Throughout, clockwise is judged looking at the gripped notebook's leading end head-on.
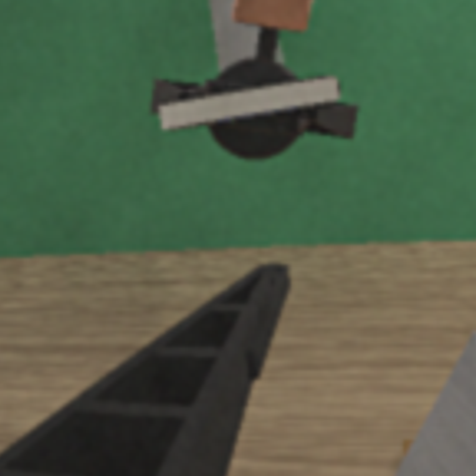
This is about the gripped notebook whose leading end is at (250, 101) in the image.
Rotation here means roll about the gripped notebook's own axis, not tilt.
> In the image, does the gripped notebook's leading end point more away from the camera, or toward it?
toward
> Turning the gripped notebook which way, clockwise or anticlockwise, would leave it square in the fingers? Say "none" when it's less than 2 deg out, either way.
clockwise
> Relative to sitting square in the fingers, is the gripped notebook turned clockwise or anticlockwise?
anticlockwise
